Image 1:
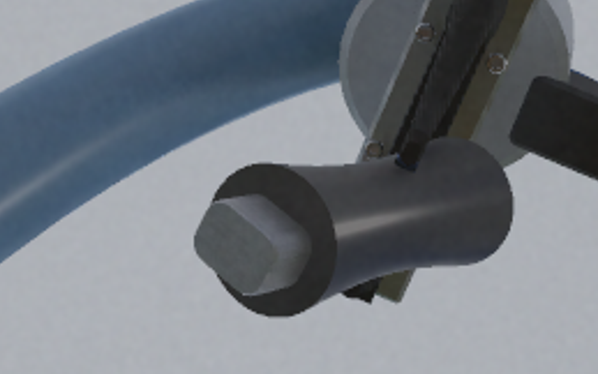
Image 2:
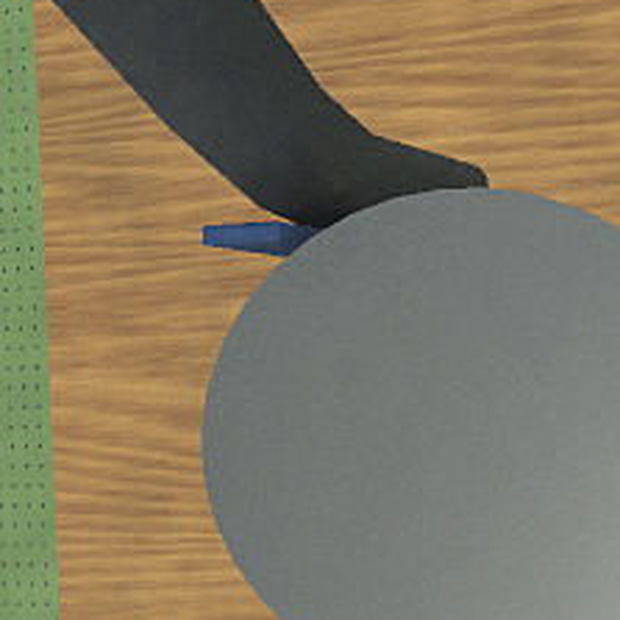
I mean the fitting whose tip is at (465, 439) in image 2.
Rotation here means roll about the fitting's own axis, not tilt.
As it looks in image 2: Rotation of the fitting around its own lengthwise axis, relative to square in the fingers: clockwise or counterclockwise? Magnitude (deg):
counterclockwise, 6°

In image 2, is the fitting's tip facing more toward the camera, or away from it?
away

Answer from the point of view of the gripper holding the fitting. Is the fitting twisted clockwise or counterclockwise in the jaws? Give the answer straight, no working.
counterclockwise
